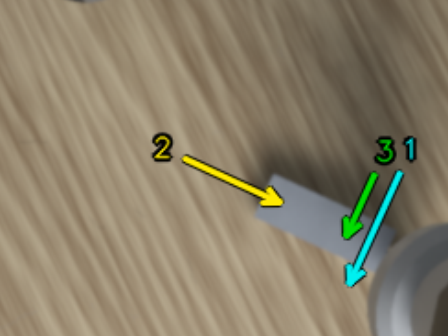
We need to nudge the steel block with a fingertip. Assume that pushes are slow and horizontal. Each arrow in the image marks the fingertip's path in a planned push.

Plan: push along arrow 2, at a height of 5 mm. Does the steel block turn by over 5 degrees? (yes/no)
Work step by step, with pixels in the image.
The push goes from (185, 158) to (279, 202).
In the image, it goes mostly right.
The center of mass is at (324, 223).
The push's line passes through the center of mass.
Pushing right, through the center of mass, slides it with almost no turn.
Answer: no
